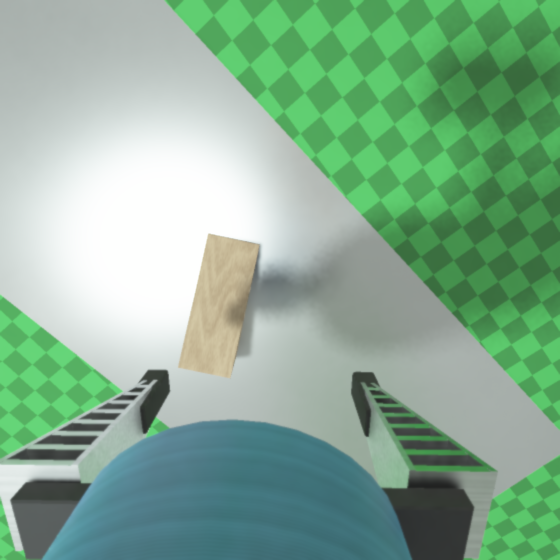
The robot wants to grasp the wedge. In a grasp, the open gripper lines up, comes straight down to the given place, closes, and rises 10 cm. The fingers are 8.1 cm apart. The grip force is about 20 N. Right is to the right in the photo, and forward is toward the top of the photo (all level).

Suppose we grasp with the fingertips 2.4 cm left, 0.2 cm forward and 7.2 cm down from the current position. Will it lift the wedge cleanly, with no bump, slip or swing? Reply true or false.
true

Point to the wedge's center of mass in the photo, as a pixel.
[217, 318]
